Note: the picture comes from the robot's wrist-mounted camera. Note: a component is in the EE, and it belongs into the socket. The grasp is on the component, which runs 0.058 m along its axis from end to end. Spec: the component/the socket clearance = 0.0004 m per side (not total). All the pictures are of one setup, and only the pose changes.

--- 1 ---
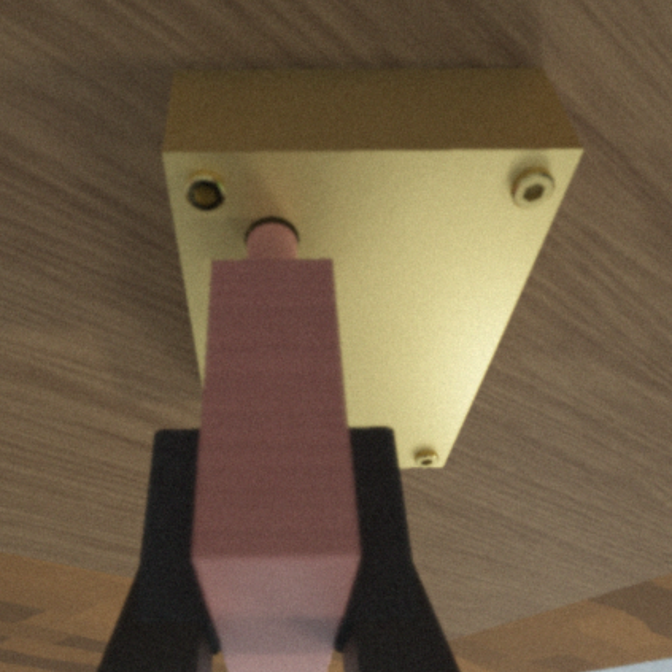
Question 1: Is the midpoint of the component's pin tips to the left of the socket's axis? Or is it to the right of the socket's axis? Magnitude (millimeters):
0.0 mm
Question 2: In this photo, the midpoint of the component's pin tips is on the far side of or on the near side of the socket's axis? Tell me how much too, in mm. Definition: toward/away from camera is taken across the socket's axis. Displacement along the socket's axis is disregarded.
0.0 mm
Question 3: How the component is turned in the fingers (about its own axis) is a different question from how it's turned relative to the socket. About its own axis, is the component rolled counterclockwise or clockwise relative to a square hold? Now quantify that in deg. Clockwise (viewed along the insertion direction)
0°
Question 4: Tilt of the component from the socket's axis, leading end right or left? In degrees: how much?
0°
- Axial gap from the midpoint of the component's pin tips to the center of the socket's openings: 0.6 mm

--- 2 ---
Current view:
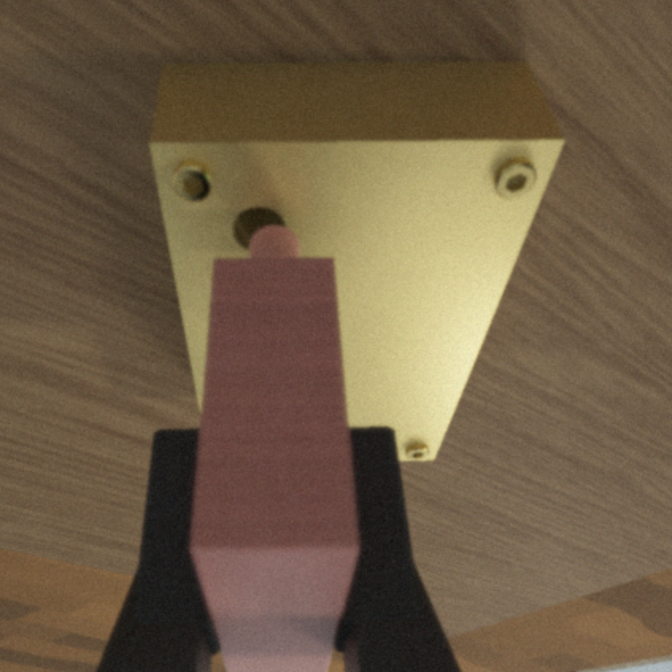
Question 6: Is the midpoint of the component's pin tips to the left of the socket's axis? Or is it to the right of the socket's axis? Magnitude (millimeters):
Right, 2.4 mm
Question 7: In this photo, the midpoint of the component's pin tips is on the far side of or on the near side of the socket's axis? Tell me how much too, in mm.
Far side, 0.6 mm
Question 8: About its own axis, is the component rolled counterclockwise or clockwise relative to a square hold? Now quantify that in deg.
0°
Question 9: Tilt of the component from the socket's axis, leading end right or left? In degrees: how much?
Right, 1°
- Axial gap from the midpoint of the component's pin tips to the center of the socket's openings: 2.9 mm

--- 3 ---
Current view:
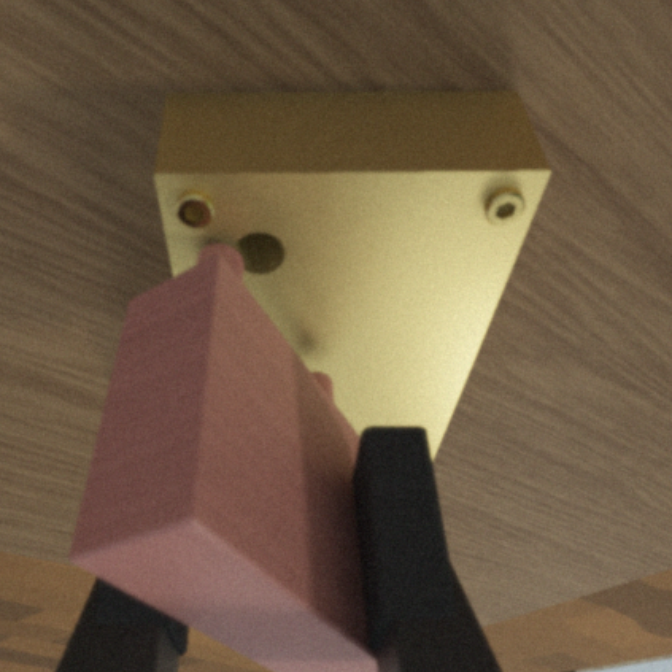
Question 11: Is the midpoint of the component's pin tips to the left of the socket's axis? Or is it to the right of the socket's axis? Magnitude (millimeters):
Right, 1.9 mm
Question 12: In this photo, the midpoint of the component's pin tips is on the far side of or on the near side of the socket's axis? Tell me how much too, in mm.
Near side, 2.0 mm
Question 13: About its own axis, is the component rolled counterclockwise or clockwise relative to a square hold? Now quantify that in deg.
Counterclockwise, 30°
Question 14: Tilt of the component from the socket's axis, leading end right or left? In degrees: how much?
Right, 1°
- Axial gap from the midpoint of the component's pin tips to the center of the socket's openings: 2.9 mm

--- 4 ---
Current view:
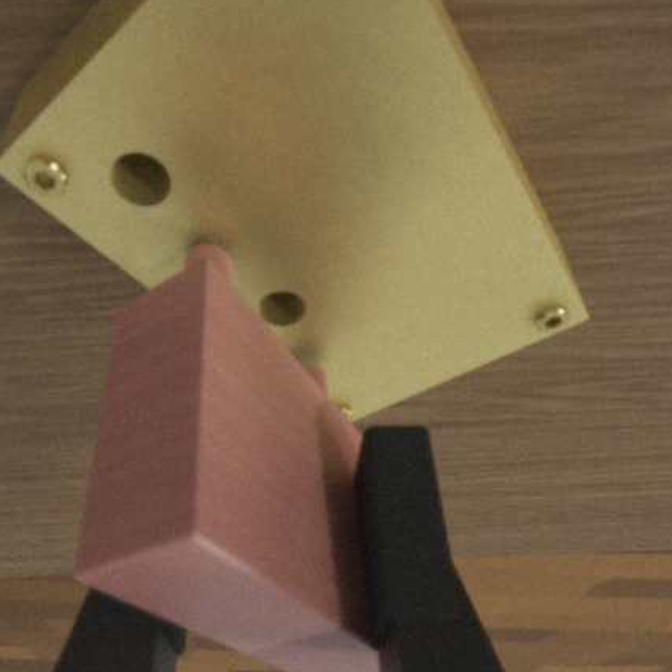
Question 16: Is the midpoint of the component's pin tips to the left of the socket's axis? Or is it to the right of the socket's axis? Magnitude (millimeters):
Right, 7.9 mm
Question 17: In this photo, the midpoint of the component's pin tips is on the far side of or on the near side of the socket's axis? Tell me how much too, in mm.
Far side, 14.6 mm
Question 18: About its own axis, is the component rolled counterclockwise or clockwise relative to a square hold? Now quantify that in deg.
Counterclockwise, 31°
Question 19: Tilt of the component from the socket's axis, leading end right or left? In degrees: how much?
Left, 1°
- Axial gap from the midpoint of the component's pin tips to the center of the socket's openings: 2.1 mm

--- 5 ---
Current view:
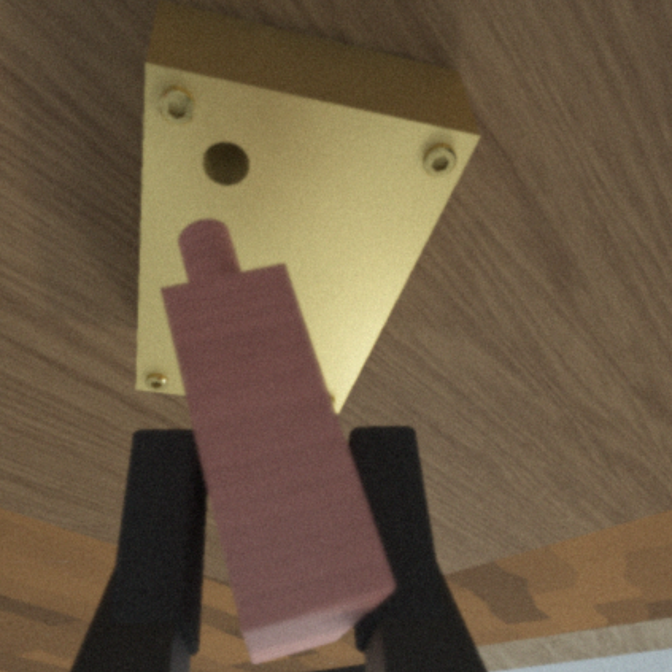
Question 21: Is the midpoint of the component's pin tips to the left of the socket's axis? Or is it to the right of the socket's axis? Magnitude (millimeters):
Right, 0.3 mm
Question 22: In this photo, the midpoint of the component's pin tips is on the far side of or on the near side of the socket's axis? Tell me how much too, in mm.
Near side, 7.6 mm
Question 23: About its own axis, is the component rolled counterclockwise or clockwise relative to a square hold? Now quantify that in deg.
Clockwise, 1°
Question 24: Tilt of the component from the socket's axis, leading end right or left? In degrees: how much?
Left, 16°
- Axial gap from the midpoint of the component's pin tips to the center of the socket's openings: 26.9 mm

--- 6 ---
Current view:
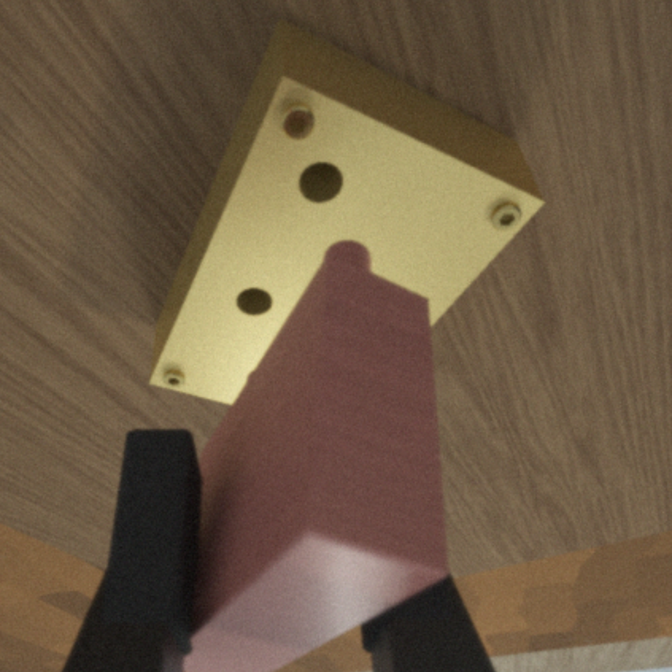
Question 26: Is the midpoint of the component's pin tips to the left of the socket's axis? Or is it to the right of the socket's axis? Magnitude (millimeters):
Right, 2.6 mm
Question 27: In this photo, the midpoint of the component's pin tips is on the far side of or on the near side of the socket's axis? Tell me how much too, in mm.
Near side, 4.2 mm
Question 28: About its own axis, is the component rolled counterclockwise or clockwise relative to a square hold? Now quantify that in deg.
Clockwise, 25°
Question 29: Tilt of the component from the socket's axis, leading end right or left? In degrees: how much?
Right, 7°
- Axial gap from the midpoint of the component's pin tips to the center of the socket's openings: 27.7 mm

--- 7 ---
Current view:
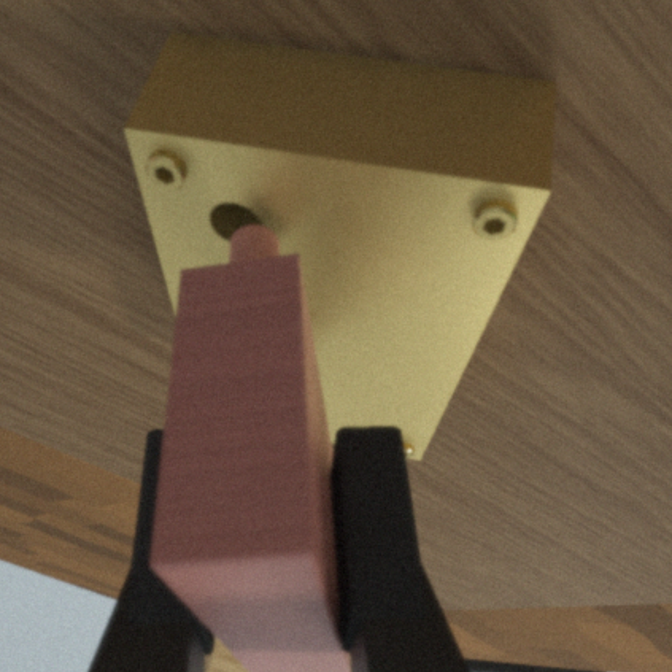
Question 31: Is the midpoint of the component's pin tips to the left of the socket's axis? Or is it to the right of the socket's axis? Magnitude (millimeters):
Right, 6.5 mm
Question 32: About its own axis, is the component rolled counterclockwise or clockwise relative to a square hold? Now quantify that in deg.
Counterclockwise, 9°
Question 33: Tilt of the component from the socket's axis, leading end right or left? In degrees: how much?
Left, 12°
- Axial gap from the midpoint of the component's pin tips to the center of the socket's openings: 3.9 mm

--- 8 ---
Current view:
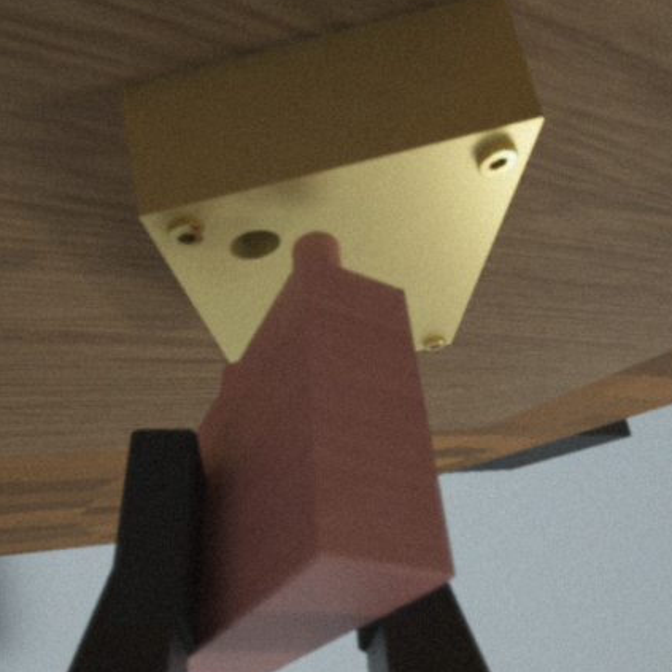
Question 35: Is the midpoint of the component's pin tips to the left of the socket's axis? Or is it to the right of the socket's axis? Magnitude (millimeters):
Left, 0.2 mm
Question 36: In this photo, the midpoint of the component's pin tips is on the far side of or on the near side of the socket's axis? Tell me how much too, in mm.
Near side, 6.3 mm
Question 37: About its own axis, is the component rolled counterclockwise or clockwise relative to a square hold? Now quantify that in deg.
Clockwise, 24°
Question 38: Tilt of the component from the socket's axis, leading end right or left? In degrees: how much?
Right, 7°
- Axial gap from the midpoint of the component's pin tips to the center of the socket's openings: 8.8 mm
